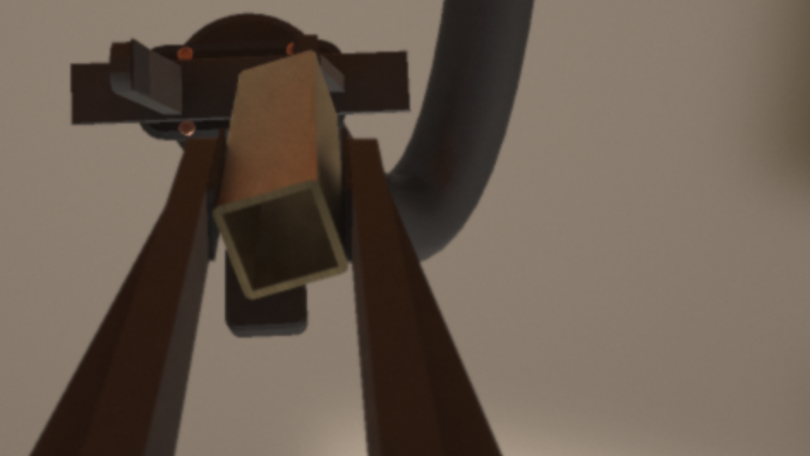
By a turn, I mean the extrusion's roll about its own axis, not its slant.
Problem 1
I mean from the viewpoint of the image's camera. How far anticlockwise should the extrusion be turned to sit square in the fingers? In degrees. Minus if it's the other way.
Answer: -18
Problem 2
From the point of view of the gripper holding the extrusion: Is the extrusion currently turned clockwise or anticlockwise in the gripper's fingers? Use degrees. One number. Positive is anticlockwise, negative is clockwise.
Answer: 18
